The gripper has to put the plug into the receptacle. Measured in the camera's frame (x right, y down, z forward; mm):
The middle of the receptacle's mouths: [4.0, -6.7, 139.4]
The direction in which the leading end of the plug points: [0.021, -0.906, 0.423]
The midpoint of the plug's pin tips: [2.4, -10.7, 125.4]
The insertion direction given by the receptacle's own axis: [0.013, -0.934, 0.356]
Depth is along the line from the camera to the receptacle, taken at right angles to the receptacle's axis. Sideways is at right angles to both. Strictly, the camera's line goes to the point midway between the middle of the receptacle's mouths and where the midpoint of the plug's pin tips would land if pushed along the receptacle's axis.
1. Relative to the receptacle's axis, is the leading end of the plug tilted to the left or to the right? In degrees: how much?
0°

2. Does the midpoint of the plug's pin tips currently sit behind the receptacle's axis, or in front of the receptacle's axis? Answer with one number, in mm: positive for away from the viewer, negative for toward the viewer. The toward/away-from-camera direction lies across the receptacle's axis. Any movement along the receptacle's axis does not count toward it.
-15

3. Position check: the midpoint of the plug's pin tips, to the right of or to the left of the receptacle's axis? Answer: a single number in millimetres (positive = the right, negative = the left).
-1

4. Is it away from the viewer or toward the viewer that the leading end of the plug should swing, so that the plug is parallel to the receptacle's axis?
Toward
